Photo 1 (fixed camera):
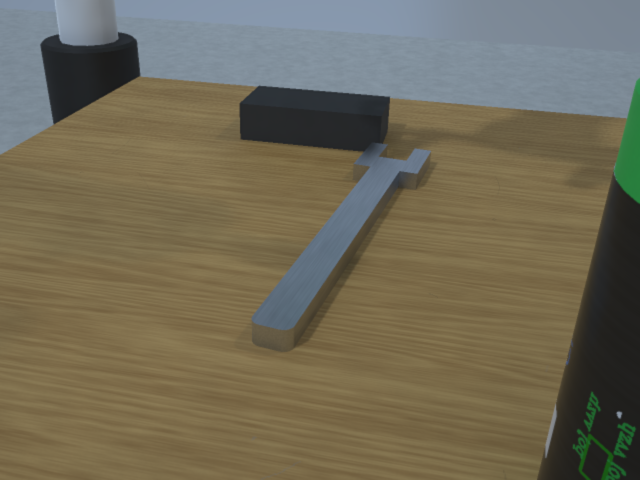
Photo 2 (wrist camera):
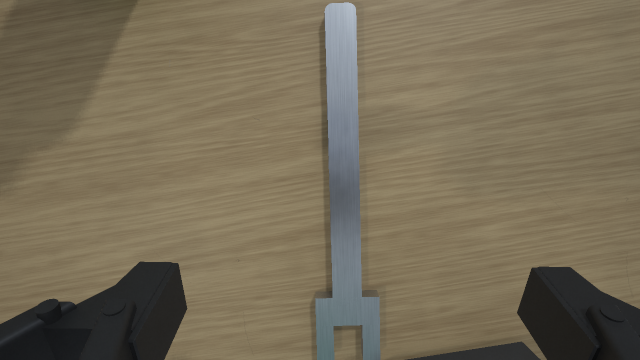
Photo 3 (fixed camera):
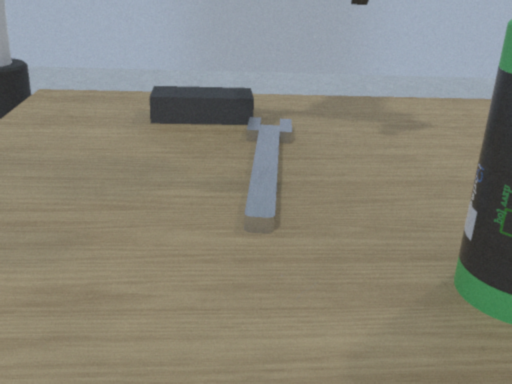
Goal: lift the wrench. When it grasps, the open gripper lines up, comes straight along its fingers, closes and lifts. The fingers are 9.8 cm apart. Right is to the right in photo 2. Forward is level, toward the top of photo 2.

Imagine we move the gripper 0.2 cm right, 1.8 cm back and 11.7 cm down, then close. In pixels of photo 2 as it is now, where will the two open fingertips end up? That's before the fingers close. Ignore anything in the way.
[259, 241] and [418, 243]

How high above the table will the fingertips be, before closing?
0.8 cm

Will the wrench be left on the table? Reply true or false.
false

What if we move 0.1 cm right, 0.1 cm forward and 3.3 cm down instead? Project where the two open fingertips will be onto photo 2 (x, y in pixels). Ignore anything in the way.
[218, 248] and [476, 251]
